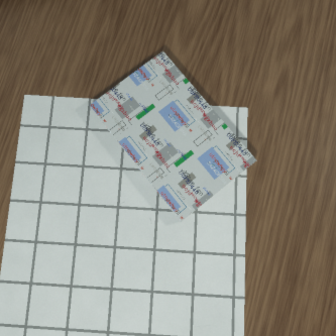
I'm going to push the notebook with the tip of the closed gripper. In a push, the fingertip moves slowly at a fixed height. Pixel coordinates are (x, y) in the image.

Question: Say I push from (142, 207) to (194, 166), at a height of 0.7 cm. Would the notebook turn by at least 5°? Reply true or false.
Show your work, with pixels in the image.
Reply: In the image, it goes mostly right.
The center of mass is at (171, 133).
The push's line passes below the center of mass.
Pushing right, below the center of mass, turns it counterclockwise.
Answer: true
